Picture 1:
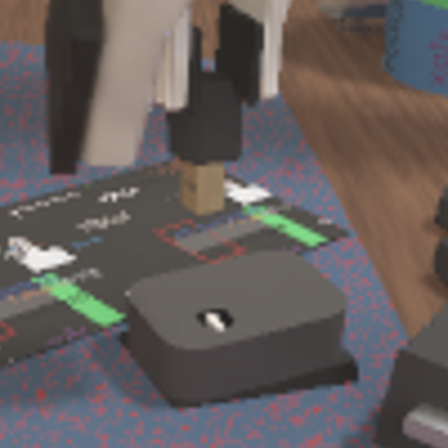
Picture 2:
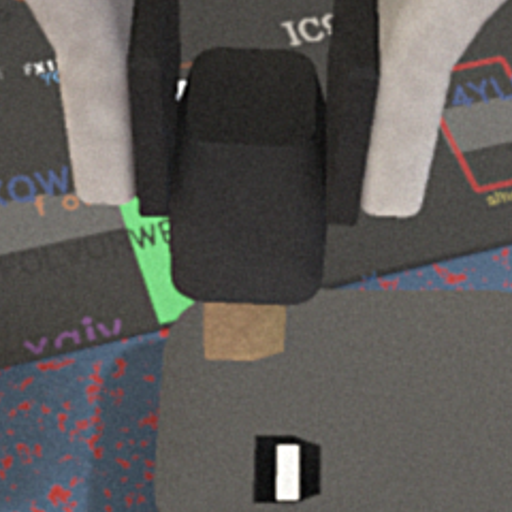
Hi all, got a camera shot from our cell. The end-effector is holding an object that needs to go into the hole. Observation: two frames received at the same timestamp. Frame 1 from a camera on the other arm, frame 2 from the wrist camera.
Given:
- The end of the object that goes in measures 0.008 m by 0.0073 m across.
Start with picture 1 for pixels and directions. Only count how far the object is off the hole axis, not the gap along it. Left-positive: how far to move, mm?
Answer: -3.7 mm
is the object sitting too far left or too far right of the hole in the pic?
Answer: too far left
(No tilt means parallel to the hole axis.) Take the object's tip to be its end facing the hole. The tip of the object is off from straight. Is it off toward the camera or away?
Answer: toward
